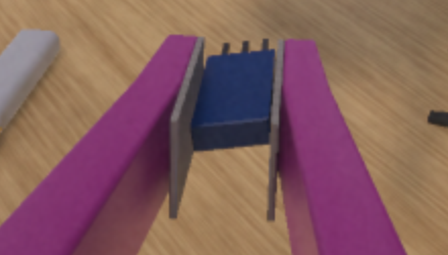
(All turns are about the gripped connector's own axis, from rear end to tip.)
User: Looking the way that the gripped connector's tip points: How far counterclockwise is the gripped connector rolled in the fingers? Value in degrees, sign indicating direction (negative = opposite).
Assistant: 9
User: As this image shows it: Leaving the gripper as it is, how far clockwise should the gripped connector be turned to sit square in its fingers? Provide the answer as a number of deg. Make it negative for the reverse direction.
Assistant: 9
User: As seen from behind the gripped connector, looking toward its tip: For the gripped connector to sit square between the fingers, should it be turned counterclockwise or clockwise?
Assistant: clockwise
